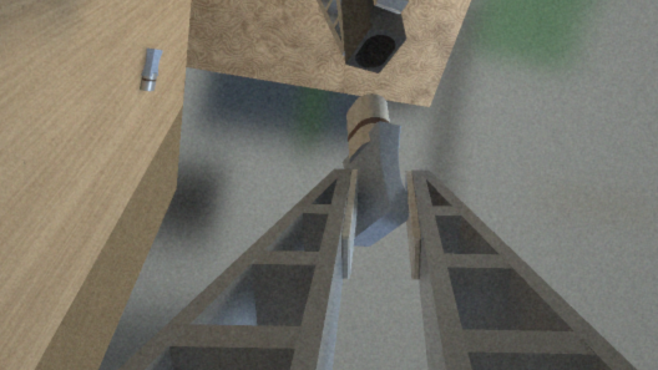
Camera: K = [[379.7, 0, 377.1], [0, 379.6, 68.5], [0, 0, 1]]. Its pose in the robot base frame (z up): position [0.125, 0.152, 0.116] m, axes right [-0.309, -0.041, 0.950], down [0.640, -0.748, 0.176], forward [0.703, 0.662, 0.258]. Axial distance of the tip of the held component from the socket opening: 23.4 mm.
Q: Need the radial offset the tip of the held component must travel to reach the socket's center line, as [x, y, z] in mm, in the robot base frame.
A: [-3.0, 0.3, 4.6]
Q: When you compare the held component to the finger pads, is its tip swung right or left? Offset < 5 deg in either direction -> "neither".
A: Left
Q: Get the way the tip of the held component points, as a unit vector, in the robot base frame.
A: [0.01, 1.00, -0.07]
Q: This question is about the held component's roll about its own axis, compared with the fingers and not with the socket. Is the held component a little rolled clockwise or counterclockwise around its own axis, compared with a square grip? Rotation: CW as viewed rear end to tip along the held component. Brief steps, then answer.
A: Across its tip, its midline runs from (352, 105) to (379, 110)
Square in the fingers, that would run from (351, 109) to (381, 106)
So it's rolled about 28° clockwise
Answer: Clockwise
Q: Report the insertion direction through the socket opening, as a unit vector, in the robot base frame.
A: [0.00, 1.00, -0.06]
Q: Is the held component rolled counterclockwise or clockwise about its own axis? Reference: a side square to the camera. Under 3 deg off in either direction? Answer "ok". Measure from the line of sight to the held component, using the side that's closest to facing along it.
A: Clockwise
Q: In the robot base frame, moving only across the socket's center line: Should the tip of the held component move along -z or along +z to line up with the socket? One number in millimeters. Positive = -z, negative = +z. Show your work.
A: Move right ≈ 5.4 mm, along [-0.37, 0.06, 0.93]
Move farther from the camera ≈ -1.1 mm, along [0.93, 0.02, 0.37]
z: 5.4 × 0.93 + -1.1 × 0.37 = 4.6 mm
Answer: -4.6
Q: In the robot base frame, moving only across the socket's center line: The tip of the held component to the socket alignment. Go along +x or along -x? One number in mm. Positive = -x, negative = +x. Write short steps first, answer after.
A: Move right ≈ 5.4 mm, along [-0.37, 0.06, 0.93]
Move farther from the camera ≈ -1.1 mm, along [0.93, 0.02, 0.37]
x: 5.4 × -0.37 + -1.1 × 0.93 = -3.0 mm
Answer: +3.0
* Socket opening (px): (375, 52)
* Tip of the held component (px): (366, 108)
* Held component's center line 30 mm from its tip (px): (375, 196)
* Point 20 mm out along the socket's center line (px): (381, 95)
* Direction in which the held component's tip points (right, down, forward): [-0.11, -0.75, 0.65]
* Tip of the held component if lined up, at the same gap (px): (382, 104)
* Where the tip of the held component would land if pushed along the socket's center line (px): (361, 55)
